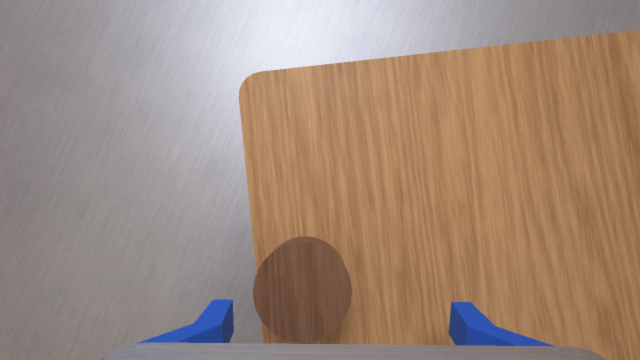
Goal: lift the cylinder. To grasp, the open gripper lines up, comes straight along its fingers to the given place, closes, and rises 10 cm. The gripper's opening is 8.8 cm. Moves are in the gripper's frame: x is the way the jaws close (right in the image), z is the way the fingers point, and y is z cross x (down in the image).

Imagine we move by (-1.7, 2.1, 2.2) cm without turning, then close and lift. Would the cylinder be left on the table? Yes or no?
Yes

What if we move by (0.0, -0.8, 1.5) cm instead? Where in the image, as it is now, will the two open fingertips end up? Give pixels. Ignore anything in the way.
(241, 280) and (438, 282)
